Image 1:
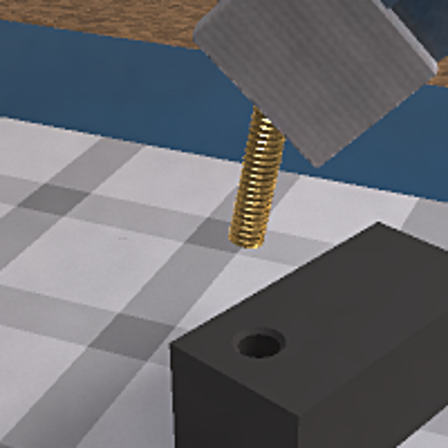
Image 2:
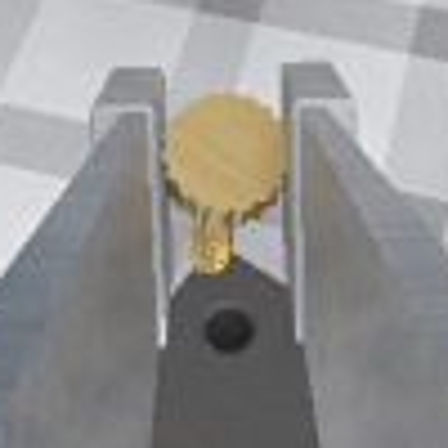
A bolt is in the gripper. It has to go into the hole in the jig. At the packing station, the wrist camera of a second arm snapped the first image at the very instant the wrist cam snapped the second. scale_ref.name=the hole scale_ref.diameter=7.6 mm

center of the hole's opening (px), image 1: (259, 342)
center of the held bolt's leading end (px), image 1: (245, 241)
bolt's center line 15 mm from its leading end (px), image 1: (262, 156)
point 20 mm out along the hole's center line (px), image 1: (259, 243)
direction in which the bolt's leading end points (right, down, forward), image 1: [-0.21, 0.84, 0.50]
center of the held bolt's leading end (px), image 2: (208, 254)
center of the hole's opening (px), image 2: (228, 327)
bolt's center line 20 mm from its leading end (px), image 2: (216, 209)
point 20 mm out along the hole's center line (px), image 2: (226, 273)
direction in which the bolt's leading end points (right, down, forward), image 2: [-0.08, 0.39, 0.92]
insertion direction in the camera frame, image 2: [0.00, 0.54, 0.84]
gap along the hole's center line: 21.9 mm
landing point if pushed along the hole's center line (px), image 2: (212, 315)
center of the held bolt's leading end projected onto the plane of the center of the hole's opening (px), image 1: (246, 349)
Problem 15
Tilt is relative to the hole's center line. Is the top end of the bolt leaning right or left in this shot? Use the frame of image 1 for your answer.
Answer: Right.
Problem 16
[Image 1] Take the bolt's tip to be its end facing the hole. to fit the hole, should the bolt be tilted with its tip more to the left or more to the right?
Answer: right
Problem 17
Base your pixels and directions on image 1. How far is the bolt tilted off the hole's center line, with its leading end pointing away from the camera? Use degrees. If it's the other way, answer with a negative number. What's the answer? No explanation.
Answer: -4
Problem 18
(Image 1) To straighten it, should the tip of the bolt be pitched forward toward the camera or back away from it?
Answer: The tip should be pitched back away from the camera.
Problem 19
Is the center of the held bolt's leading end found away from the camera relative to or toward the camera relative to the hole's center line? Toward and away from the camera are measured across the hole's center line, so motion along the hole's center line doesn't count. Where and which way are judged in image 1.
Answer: toward
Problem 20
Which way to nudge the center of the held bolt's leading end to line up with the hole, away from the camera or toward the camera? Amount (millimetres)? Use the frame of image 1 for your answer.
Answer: away, 2.4 mm
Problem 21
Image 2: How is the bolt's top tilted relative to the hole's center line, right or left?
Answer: right
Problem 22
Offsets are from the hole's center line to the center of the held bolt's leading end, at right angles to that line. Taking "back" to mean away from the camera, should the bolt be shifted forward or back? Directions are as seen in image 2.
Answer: forward
